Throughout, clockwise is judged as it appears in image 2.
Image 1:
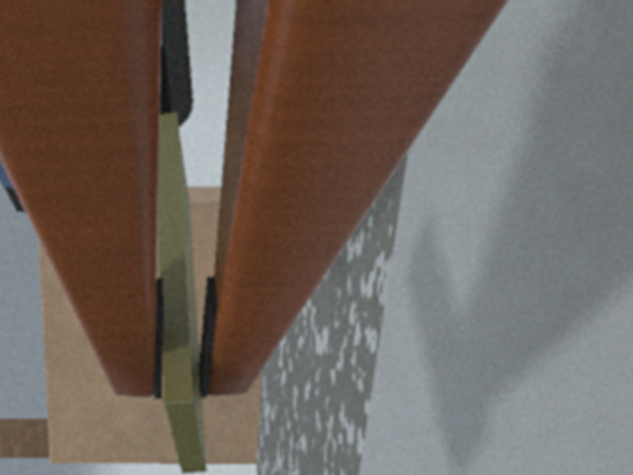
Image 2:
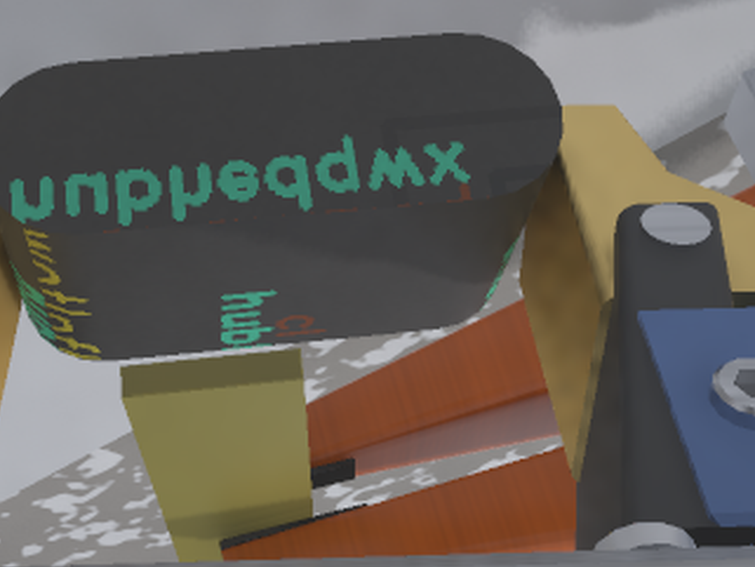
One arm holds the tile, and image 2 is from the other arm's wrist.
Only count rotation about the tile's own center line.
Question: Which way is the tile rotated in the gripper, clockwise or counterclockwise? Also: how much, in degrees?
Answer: 9° clockwise
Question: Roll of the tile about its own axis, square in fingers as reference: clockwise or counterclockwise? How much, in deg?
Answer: 9° clockwise
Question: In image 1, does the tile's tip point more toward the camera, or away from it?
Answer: away
